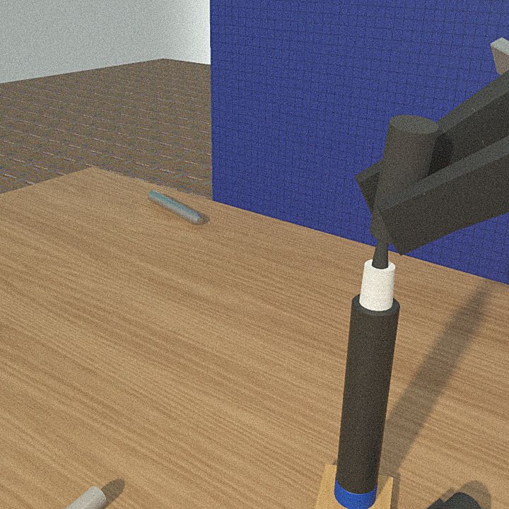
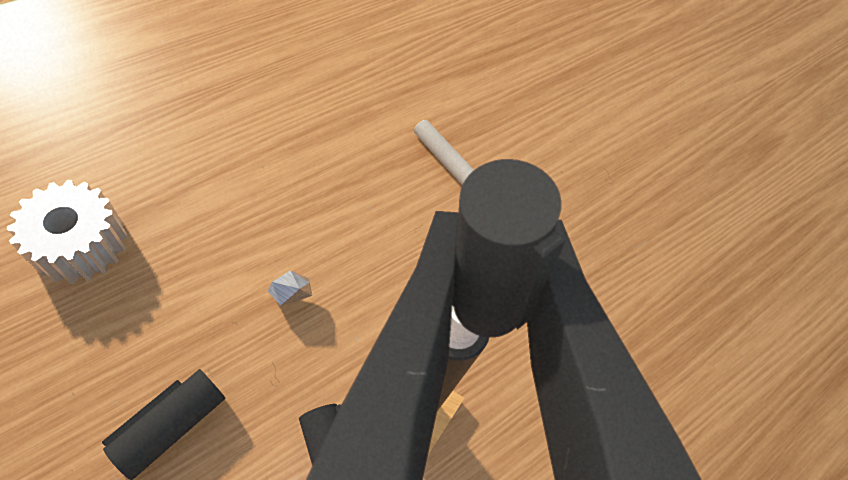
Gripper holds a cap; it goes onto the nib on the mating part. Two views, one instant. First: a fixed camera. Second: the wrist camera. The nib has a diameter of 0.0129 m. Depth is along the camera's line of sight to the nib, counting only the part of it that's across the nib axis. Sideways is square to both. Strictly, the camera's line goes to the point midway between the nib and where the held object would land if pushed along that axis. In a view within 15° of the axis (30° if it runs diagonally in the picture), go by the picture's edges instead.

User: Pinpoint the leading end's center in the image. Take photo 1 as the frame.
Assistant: (391, 233)
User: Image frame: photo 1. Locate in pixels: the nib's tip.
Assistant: (382, 239)
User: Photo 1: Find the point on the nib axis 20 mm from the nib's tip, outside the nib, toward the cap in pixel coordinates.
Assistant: (388, 189)
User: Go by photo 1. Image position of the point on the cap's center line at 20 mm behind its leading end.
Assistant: (400, 186)
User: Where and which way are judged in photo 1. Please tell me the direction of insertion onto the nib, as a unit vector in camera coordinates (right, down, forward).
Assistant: [-0.01, 0.91, 0.42]
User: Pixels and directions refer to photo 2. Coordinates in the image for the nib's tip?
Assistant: (479, 287)
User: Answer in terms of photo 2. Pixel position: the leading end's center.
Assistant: (488, 303)
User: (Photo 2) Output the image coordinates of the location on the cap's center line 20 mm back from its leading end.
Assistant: (496, 264)
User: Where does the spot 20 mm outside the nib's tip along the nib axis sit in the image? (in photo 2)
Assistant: (500, 248)
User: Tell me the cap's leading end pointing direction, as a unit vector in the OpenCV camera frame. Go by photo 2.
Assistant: [0.02, 0.48, 0.88]
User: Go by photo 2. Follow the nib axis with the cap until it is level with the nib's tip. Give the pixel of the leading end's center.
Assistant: (487, 305)
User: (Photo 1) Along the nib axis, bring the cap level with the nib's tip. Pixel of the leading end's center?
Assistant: (390, 236)
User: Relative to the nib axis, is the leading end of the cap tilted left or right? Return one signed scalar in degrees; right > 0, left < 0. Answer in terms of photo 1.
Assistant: -4
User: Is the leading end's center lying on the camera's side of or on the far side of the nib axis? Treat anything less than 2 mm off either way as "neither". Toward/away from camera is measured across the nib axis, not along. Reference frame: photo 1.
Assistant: far side
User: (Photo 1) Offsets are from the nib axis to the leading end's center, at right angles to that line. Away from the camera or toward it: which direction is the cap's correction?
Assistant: Toward the camera.
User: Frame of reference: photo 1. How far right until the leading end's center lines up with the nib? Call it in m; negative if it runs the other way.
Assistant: -0.003
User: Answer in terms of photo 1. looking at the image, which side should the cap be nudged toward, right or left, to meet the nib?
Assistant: left
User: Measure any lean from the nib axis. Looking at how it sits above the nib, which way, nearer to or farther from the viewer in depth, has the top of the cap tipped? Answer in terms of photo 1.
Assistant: Toward the viewer
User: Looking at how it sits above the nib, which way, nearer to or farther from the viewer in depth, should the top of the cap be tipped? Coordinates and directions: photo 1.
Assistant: Away from the viewer
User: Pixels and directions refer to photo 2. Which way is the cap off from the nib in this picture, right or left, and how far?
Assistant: Right, 4 mm
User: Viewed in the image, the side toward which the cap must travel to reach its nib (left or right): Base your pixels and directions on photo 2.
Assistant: Left
